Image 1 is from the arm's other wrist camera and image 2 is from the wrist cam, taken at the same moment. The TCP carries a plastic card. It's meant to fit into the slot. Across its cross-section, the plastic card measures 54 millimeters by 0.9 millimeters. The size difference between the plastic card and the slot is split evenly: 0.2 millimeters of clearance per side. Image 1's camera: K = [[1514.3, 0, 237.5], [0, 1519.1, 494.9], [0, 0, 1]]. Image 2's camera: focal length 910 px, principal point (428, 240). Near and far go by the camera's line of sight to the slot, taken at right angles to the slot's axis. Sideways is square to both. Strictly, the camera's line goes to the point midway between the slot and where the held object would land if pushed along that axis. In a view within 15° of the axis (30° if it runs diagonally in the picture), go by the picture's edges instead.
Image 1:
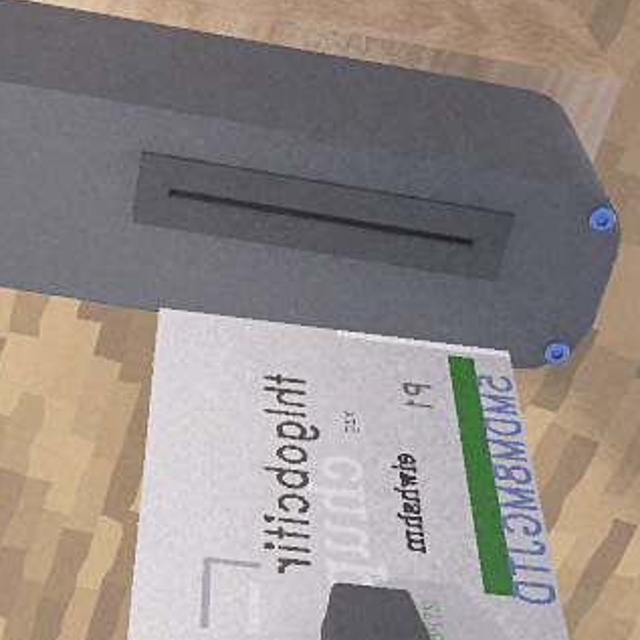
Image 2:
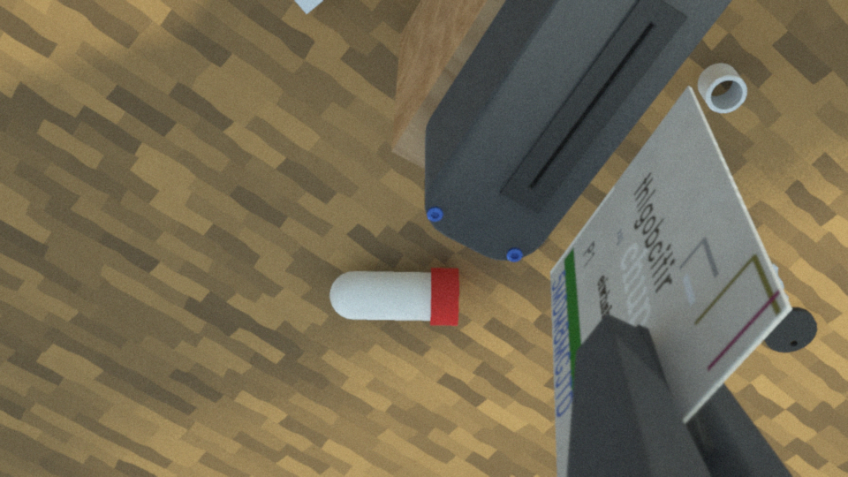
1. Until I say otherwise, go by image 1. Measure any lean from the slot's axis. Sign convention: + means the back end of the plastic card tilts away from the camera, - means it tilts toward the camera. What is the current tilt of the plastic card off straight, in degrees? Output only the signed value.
+6
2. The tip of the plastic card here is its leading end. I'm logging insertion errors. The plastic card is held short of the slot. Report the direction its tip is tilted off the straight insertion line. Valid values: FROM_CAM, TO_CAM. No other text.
TO_CAM
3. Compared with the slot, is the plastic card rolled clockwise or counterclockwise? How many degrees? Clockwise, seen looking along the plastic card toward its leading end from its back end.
2° counterclockwise
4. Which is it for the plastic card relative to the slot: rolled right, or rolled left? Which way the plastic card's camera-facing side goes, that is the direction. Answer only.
Left
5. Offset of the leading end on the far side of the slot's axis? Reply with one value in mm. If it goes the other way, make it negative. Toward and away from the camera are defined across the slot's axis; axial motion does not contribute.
0.0
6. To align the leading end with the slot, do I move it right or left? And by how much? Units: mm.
0.1 mm right
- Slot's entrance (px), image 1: (323, 219)
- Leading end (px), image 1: (335, 331)
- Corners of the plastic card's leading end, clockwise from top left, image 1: (168, 308), (499, 349), (498, 354), (168, 313)
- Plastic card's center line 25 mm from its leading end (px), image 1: (341, 433)
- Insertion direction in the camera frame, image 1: [0.00, -0.56, 0.83]
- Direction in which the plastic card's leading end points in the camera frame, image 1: [0.01, -0.65, 0.76]
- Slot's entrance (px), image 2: (588, 110)
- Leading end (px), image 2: (616, 185)
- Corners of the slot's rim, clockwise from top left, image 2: (648, 26), (652, 28), (535, 186), (531, 184)
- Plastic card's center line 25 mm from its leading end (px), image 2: (626, 238)
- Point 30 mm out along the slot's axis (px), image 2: (607, 162)
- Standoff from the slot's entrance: 41.4 mm
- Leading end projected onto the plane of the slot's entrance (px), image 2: (589, 110)
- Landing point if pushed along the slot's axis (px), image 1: (322, 219)
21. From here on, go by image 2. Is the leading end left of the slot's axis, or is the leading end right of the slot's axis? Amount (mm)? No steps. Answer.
0.1 mm right
